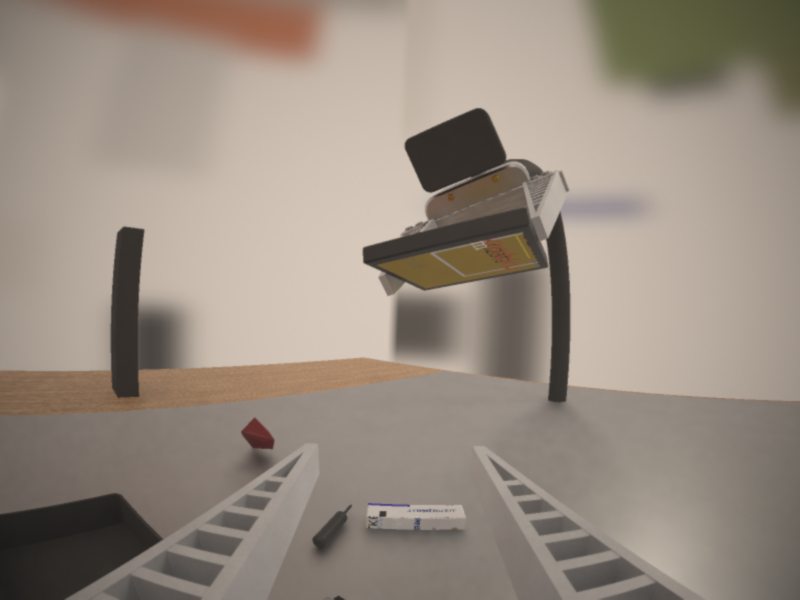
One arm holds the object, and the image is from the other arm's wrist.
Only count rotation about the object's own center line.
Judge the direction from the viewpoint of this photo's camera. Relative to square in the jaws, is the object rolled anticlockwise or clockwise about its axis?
Clockwise

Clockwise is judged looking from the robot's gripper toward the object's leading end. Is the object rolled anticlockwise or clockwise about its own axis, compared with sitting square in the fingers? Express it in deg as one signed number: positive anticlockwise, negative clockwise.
8

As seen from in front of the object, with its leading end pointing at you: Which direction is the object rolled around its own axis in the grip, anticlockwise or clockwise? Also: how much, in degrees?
8 deg clockwise
